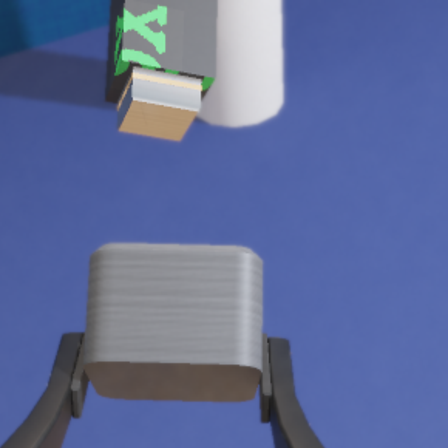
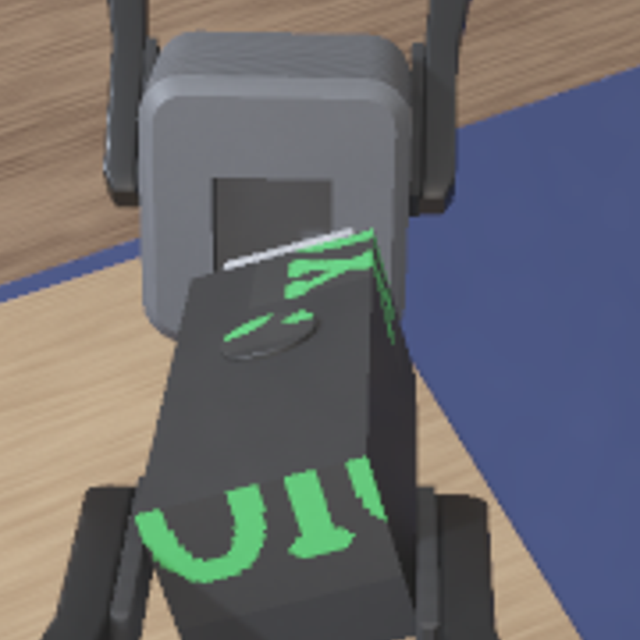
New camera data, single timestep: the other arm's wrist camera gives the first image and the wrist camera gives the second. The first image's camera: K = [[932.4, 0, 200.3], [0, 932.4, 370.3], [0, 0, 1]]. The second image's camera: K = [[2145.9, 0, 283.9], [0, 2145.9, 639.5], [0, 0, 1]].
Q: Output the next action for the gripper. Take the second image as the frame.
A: Turn the gripped fitting 17.3° clockwise, as seen from its back end. Shift the gripped fitting 4.2 mm left and 3.5 mm farther from the camera. Then guide it straight in.

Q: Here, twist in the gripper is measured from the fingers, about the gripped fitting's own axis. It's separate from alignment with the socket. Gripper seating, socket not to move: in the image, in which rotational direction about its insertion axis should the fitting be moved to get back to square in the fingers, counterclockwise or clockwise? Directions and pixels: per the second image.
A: Clockwise

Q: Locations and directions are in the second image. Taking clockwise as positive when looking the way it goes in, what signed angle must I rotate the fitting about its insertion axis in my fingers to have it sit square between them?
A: 17.3°
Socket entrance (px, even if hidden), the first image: (178, 274)
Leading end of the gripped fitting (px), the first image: (157, 121)
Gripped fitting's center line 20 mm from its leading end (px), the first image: (161, 20)
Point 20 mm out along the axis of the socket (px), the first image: (182, 167)
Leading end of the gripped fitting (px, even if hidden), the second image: (307, 304)
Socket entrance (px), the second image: (271, 236)
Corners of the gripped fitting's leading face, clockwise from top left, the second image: (228, 263), (350, 229), (384, 345), (265, 376)
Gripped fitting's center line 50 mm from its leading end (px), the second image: (281, 557)
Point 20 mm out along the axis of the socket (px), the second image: (261, 306)
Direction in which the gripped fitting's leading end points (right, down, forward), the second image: [0.05, -0.49, 0.87]
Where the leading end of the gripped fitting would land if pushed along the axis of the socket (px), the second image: (316, 209)
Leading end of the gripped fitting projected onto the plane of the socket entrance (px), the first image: (151, 268)
